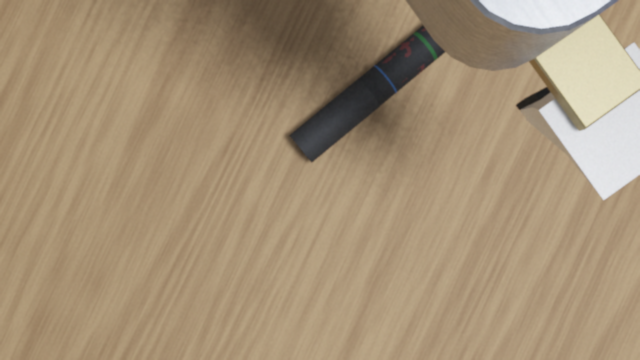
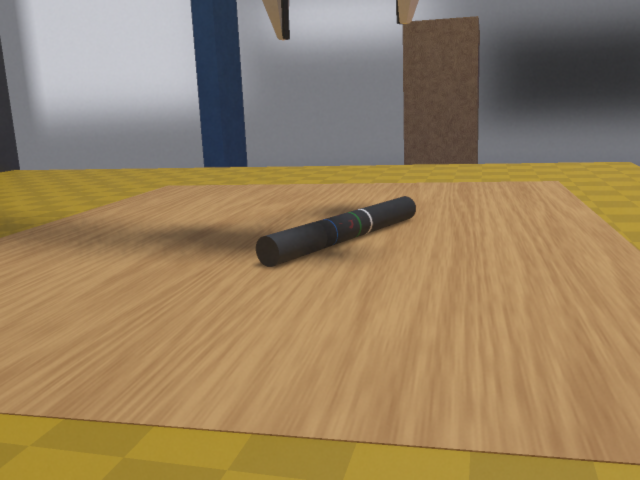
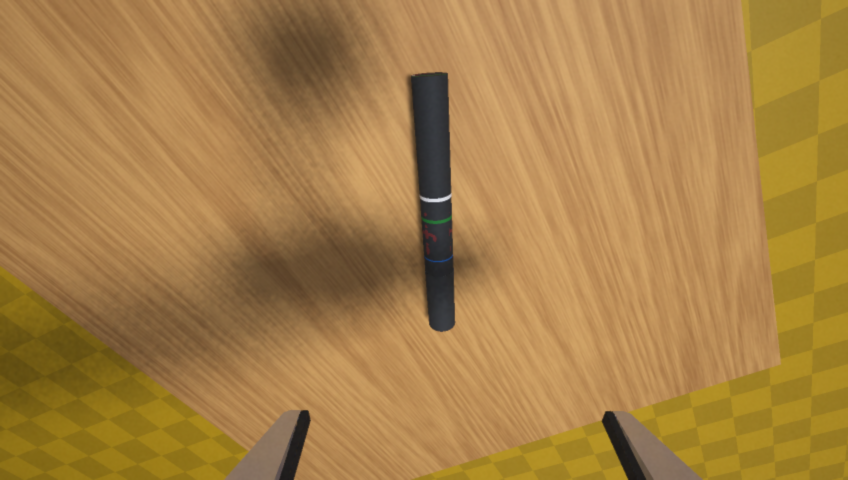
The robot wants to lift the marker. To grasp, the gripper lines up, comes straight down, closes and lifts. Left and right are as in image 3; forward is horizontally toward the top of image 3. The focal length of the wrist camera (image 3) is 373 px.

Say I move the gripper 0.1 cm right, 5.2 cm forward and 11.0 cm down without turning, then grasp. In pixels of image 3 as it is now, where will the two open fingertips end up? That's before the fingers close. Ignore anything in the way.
[357, 125] and [530, 126]

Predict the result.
It's held firmly, and lifts cleanly.
